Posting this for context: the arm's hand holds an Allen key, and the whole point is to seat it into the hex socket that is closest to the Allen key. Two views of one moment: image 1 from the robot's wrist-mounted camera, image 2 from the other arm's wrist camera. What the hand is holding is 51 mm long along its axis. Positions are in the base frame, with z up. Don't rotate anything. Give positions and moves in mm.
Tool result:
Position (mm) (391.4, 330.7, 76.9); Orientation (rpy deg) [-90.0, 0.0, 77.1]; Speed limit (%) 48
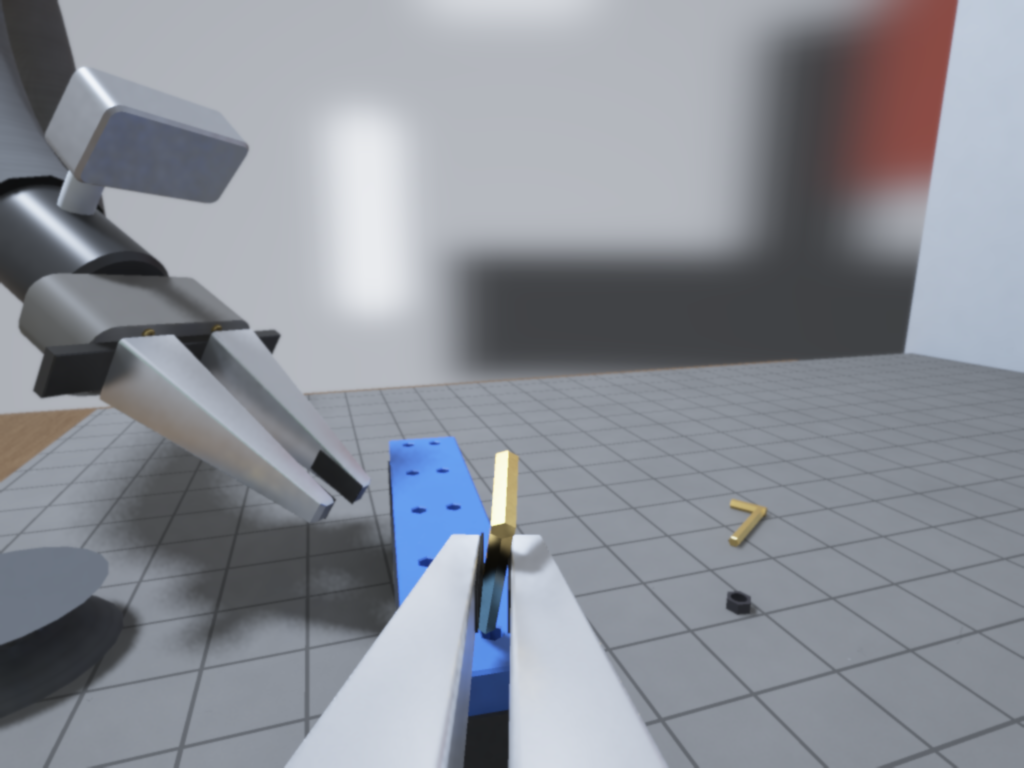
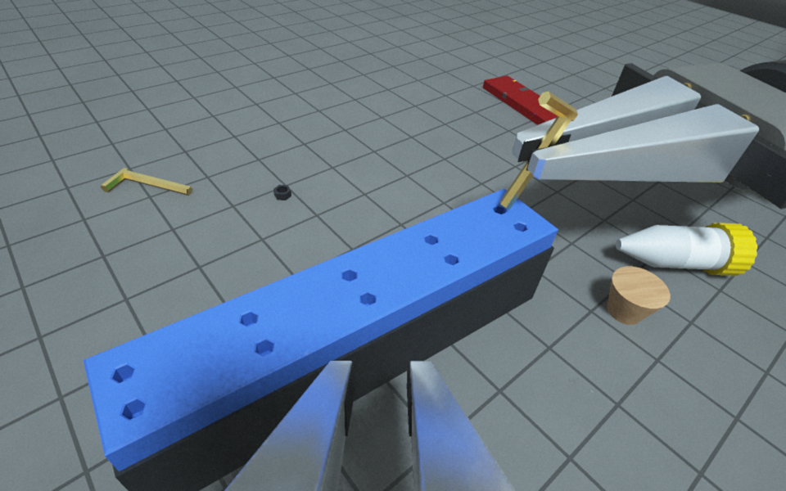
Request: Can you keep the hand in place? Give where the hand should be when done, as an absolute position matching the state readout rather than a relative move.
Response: (391.4, 330.7, 76.9)

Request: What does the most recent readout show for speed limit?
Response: 48%

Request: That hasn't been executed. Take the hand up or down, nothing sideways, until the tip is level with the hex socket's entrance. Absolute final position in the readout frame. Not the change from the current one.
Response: (391.4, 330.7, 73.8)
